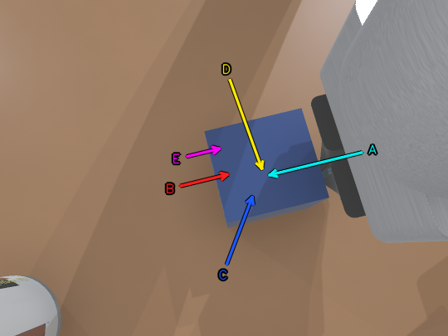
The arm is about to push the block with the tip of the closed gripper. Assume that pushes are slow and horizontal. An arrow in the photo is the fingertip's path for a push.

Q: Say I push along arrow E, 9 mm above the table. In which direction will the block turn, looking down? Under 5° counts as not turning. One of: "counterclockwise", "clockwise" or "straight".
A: clockwise
